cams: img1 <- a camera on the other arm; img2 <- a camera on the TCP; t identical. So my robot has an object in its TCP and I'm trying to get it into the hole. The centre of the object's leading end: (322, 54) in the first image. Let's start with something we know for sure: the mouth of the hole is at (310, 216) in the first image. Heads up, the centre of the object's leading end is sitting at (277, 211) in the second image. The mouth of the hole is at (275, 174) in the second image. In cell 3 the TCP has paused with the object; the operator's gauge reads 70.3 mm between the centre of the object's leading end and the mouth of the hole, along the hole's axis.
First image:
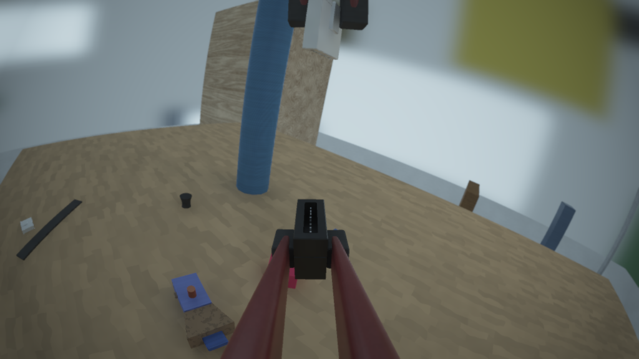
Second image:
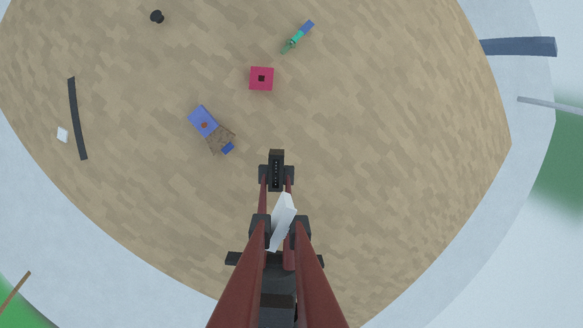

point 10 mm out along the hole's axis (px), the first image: (310, 196)
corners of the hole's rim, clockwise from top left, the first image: (304, 202), (316, 202), (318, 233), (303, 233)
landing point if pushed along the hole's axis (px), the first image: (317, 214)
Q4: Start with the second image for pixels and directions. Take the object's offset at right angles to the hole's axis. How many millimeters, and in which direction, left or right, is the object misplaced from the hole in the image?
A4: 3.3 mm, right
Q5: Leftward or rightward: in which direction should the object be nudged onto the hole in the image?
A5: Leftward
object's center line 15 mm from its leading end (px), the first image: (326, 19)
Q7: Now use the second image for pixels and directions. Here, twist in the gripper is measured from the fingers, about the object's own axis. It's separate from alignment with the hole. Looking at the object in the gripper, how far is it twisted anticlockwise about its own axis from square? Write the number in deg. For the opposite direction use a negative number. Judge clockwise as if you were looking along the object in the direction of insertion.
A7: -22.0
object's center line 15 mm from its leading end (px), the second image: (279, 224)
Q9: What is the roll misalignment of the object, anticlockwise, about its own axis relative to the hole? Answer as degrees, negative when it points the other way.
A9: -22.0
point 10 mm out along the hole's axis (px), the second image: (275, 177)
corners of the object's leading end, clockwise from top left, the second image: (282, 190), (290, 193), (273, 229), (264, 227)
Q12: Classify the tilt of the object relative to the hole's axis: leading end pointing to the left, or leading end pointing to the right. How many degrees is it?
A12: 5.3° left
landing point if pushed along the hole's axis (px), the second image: (279, 173)
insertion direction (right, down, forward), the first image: [-0.03, 0.93, 0.36]
